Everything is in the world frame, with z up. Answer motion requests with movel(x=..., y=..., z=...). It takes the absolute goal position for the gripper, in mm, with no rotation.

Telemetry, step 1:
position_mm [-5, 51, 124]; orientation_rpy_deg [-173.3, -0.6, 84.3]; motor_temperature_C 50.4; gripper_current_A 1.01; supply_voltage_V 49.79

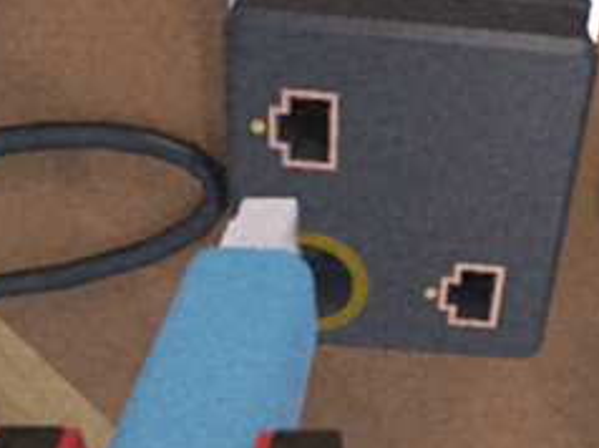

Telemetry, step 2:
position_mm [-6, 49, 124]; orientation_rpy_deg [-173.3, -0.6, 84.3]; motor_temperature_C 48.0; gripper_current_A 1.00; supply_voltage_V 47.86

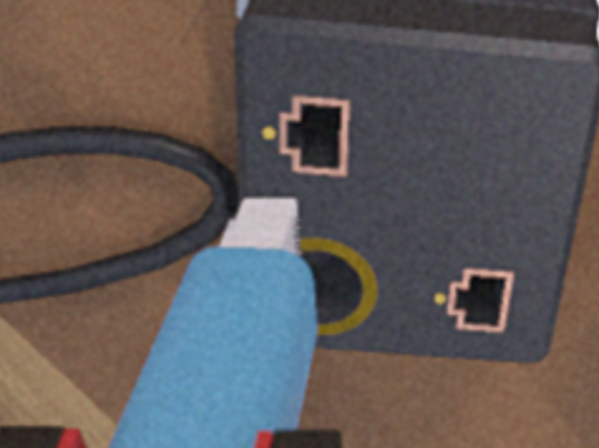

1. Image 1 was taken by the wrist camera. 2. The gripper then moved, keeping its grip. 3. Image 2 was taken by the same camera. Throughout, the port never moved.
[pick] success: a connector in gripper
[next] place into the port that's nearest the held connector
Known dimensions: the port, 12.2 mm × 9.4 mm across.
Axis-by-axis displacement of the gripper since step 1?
[-1, -2, 0]

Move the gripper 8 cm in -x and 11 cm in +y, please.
movel(x=-86, y=159, z=124)
